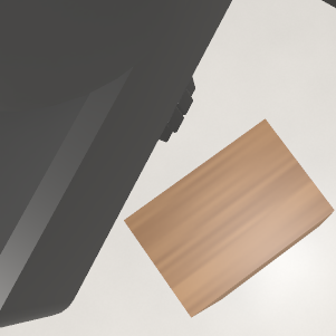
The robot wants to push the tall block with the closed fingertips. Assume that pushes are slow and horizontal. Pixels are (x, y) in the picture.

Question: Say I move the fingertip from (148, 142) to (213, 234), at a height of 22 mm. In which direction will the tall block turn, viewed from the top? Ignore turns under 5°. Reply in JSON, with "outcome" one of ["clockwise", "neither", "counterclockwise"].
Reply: {"outcome": "counterclockwise"}
